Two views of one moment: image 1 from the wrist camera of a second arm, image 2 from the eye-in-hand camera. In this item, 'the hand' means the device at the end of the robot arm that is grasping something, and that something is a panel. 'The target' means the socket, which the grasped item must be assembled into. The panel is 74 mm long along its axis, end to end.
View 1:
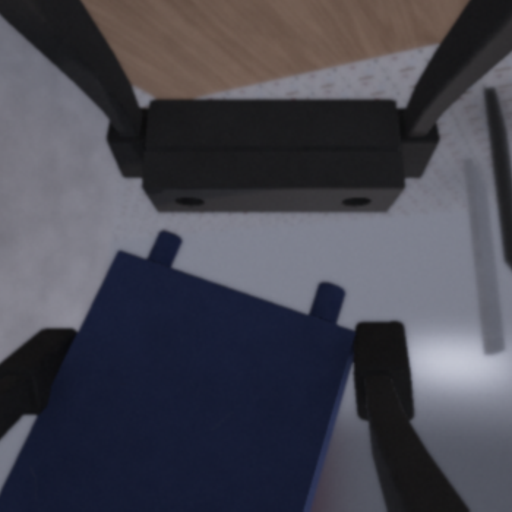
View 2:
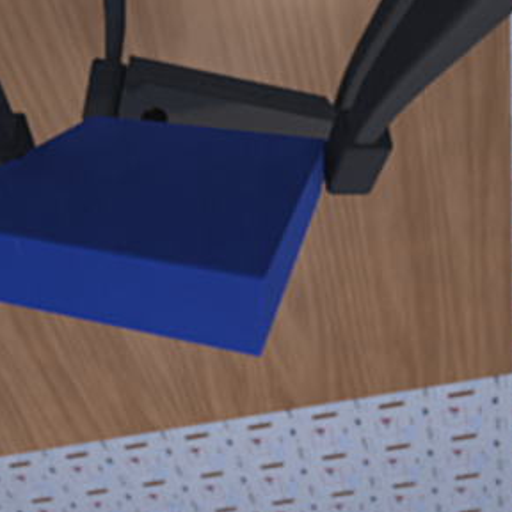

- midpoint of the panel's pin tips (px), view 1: (248, 258)
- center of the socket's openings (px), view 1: (272, 202)
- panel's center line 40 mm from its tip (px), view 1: (176, 444)
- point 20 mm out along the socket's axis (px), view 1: (273, 285)
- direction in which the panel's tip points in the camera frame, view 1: [0.35, -0.86, 0.37]
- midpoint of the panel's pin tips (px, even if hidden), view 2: (212, 141)
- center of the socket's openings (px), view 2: (227, 134)
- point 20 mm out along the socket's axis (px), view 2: (234, 165)
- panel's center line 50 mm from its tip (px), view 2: (135, 219)
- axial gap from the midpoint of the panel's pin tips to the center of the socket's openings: 14.3 mm
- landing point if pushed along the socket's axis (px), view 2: (209, 121)
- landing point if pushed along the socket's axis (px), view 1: (248, 198)
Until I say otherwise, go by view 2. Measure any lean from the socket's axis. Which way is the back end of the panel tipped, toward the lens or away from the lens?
Toward the lens
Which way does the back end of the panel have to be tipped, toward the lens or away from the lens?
Away from the lens
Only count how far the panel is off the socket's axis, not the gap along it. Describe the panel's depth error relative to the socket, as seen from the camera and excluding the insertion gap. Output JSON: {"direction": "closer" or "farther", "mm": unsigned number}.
{"direction": "closer", "mm": 4.7}
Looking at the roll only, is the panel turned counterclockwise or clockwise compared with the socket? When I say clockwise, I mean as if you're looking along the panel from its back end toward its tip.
counterclockwise
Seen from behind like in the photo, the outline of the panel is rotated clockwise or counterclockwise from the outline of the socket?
counterclockwise
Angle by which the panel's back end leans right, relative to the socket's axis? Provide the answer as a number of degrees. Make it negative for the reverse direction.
-18
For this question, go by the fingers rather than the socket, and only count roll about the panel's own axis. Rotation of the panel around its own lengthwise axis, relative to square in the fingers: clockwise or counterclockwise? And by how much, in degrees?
clockwise, 1°
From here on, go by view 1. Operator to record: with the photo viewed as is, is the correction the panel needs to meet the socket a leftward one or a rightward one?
Rightward
